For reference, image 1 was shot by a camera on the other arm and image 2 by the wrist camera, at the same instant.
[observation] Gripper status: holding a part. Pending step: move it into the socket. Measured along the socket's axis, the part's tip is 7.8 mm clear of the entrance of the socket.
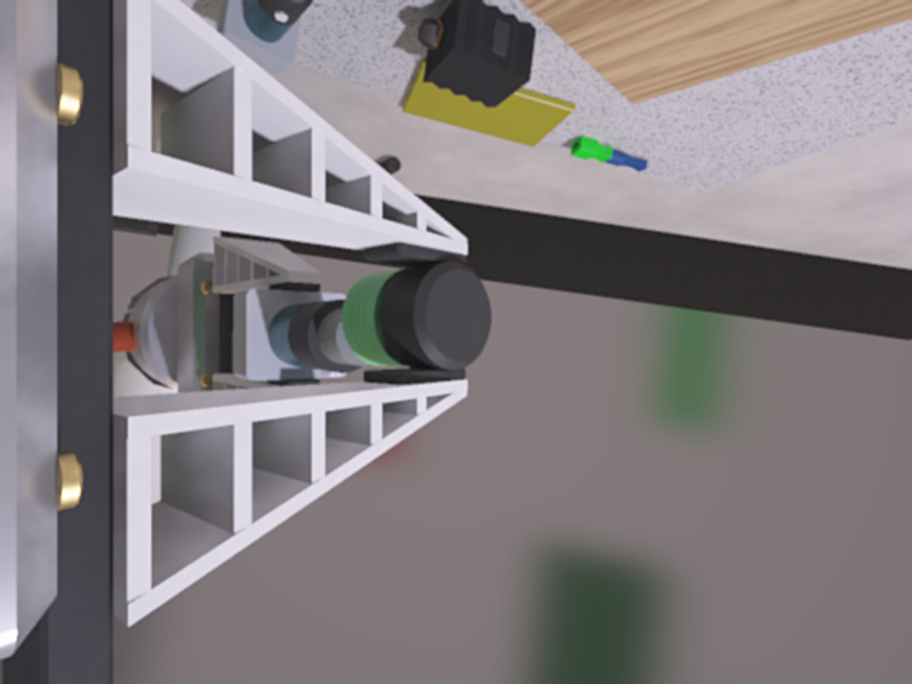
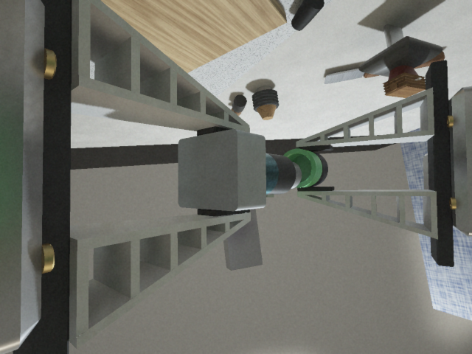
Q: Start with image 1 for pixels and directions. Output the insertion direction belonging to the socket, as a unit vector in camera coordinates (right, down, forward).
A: [0.70, 0.00, -0.72]
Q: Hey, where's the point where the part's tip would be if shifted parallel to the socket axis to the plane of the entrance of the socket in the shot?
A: x=383, y=336
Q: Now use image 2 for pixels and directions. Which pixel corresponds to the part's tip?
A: x=290, y=175
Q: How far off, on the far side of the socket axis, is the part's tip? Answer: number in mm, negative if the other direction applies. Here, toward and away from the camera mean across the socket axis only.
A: 0.1
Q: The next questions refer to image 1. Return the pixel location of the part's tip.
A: x=362, y=336
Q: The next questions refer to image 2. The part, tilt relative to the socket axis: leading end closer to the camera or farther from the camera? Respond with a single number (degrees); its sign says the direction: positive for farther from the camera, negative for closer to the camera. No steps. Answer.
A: -9
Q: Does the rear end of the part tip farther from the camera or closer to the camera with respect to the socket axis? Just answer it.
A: farther
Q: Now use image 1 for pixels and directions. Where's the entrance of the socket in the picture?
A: x=381, y=319
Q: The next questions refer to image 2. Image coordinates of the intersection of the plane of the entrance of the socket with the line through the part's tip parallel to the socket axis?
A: x=295, y=175
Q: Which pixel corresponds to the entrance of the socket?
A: x=296, y=168
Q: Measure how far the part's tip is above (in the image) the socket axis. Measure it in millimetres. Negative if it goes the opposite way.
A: -3.6
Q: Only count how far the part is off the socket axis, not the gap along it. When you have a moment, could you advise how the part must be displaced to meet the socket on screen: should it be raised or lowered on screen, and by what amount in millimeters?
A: Raised, 3.6 mm
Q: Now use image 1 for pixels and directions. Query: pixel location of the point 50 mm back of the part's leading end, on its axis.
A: x=288, y=334
